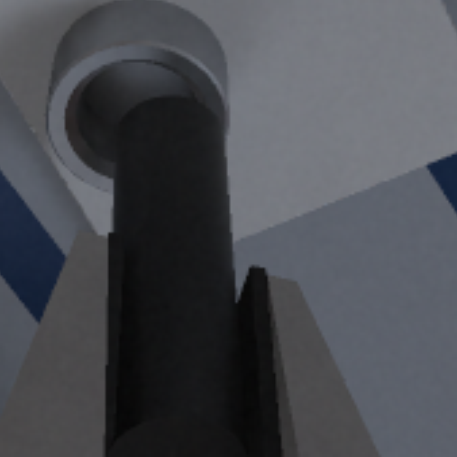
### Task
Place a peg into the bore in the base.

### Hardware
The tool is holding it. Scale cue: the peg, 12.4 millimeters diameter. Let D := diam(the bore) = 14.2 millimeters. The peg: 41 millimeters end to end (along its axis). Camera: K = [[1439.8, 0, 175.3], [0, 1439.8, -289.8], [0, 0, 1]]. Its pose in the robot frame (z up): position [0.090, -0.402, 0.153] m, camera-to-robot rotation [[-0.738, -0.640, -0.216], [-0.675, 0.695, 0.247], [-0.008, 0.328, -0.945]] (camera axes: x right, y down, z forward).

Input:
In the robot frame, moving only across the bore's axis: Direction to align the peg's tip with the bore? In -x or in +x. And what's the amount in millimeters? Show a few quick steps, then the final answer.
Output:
Move right ≈ -3.8 mm, along [-0.76, -0.65, 0.00]
Move away from the camera ≈ -0.4 mm, along [-0.65, 0.76, 0.00]
x: -3.8 × -0.76 + -0.4 × -0.65 = 3.1 mm
Answer: +x, 3.1 mm

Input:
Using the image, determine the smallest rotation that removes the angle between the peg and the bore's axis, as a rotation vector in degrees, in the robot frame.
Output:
[3, 5, 0]

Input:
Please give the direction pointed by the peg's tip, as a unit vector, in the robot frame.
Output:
[0.08, -0.05, -1.00]

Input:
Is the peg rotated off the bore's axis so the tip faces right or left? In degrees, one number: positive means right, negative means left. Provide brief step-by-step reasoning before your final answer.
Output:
Tip at (170, 139)
30 mm back along its center line: (174, 359)
If it were straight, that would be at (166, 336)
The difference has a component of 9.7 px right
At about 10.73 px/mm, that's 9.7 / 10.73 = 0.9 mm
Its back end leans asin(0.9 / 30) = 2° that way, so its tip points left
Answer: -2

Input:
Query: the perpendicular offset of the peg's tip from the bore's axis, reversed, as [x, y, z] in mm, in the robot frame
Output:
[3.1, 2.1, 0.0]

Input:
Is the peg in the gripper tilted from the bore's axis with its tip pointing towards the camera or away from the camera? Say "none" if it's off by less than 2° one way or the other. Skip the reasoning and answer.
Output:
Towards

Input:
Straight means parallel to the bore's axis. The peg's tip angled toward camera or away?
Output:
toward
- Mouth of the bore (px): (137, 122)
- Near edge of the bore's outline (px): (139, 68)
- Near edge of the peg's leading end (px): (172, 95)
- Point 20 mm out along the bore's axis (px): (130, 240)
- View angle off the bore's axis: 35°
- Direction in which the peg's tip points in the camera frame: [-0.02, -0.41, 0.91]
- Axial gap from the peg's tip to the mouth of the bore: 2.5 mm
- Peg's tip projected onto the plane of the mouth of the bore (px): (170, 126)
